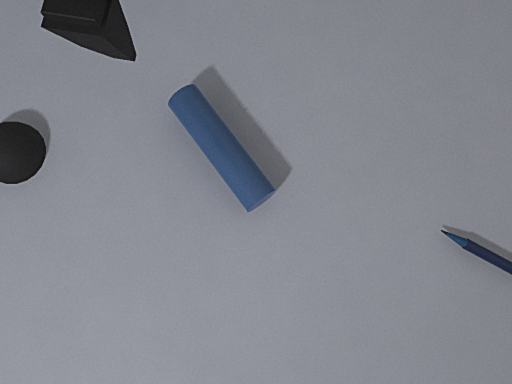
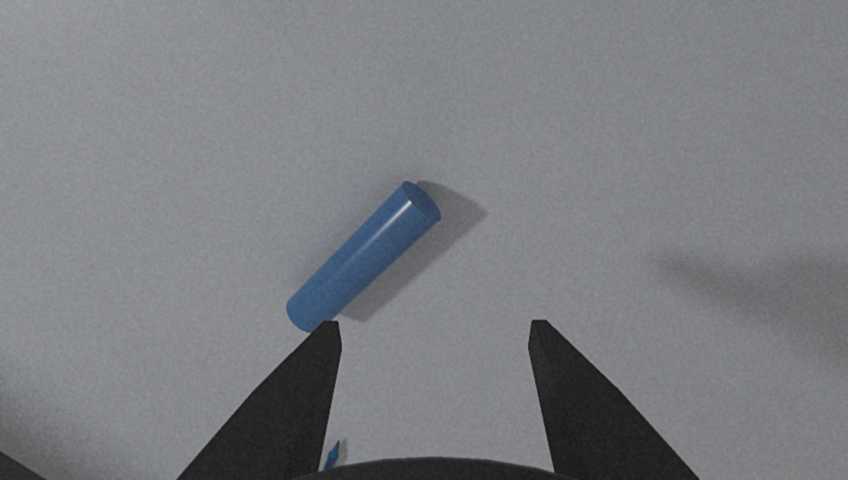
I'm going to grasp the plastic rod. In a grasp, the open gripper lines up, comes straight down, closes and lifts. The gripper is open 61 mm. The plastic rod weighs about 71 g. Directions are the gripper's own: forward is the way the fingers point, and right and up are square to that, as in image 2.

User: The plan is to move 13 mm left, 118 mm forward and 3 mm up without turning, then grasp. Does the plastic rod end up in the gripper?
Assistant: No

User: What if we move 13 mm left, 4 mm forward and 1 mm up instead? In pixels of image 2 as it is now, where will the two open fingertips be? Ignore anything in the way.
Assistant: (303, 324) and (488, 324)

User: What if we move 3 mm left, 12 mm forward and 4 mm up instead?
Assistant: (335, 298) and (514, 297)
